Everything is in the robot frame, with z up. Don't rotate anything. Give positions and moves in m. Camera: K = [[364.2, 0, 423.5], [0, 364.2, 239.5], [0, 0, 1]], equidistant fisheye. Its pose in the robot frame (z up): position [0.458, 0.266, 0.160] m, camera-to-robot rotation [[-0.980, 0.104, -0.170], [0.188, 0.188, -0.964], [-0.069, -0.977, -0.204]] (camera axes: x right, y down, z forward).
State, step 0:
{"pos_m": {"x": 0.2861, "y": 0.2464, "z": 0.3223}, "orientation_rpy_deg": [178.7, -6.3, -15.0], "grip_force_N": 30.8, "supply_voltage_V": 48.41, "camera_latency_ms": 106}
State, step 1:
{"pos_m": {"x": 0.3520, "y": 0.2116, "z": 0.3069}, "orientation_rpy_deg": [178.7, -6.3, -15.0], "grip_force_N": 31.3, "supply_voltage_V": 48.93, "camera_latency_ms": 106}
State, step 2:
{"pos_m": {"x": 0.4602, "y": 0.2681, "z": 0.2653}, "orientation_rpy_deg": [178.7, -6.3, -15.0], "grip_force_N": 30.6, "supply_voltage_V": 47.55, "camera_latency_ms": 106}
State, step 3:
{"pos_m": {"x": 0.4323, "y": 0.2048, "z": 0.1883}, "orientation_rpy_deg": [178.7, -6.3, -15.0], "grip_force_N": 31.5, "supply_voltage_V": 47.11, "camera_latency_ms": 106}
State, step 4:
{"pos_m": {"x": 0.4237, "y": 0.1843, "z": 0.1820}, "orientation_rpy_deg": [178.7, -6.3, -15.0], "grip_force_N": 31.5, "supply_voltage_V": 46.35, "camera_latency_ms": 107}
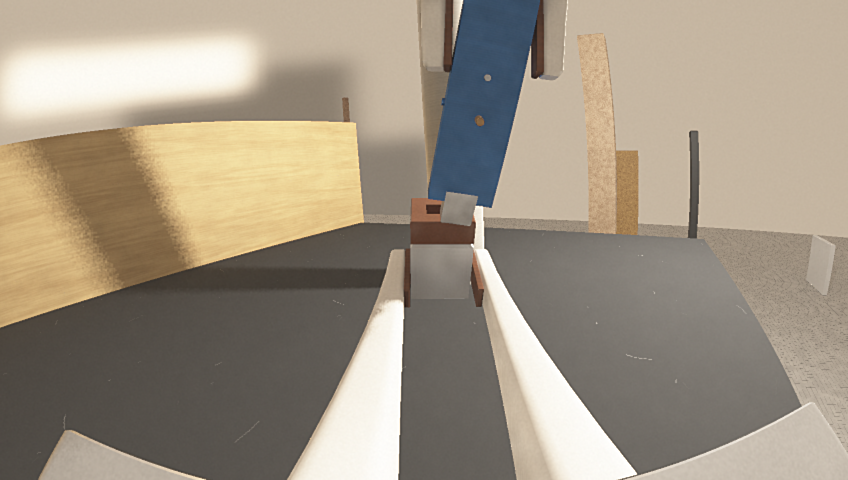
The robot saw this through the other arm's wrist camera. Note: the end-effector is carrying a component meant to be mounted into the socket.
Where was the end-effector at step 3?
{"x": 0.4323, "y": 0.2048, "z": 0.1883}

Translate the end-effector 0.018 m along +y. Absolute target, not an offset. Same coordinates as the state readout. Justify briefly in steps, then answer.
Now at {"x": 0.4237, "y": 0.1843, "z": 0.1820}
Move by {"x": 0.0000, "y": 0.0180, "z": 0.0000}
x: 0.4237 + 0.0000 = 0.4237
y: 0.1843 + 0.0180 = 0.2023
z: 0.1820 + 0.0000 = 0.1820
Final answer: {"x": 0.4237, "y": 0.2023, "z": 0.1820}
